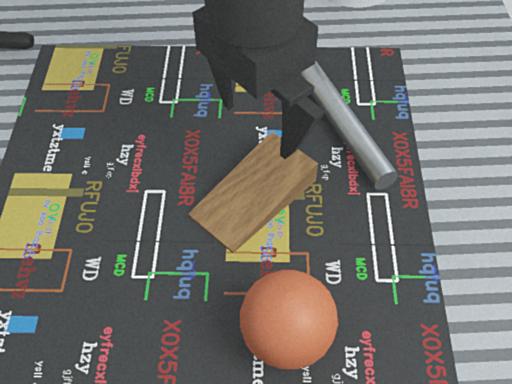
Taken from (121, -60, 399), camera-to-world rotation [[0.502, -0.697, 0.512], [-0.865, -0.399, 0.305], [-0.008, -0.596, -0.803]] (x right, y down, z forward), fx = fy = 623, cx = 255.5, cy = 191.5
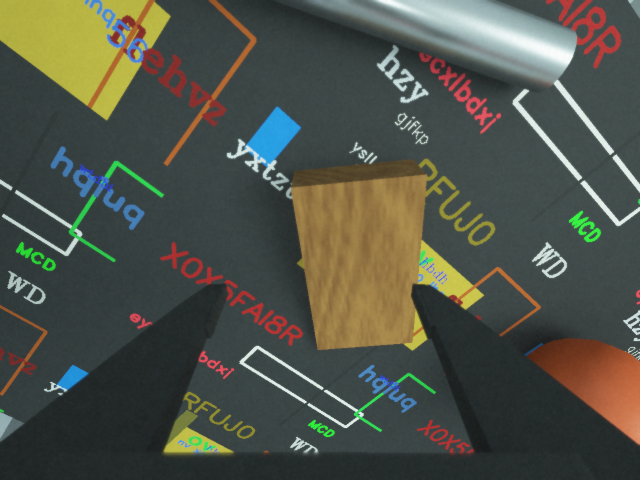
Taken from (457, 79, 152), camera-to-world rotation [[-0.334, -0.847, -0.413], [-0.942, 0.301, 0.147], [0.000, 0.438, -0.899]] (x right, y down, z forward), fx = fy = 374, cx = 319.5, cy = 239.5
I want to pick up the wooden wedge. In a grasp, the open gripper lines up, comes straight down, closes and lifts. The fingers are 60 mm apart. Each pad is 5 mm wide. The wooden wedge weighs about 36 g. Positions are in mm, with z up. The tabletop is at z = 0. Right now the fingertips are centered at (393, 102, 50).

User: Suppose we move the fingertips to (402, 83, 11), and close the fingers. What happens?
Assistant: It's held firmly, and lifts cleanly.
